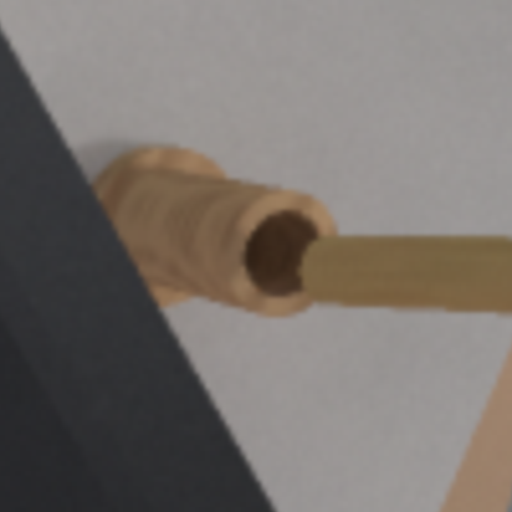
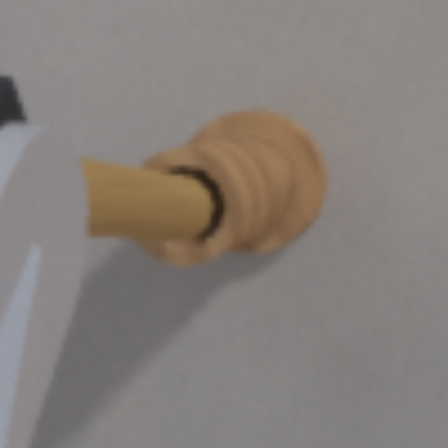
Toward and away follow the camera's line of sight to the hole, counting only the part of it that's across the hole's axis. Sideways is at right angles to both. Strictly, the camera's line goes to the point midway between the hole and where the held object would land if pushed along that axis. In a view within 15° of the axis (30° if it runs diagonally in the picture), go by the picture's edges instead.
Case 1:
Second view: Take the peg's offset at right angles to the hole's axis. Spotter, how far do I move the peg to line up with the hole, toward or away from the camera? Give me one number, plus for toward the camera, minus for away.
-1 mm

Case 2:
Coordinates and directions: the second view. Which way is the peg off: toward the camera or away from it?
Toward the camera, 1 mm.

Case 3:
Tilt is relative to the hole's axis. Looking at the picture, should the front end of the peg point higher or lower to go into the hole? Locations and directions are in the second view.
higher

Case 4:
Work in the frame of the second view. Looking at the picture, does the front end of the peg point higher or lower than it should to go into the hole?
lower
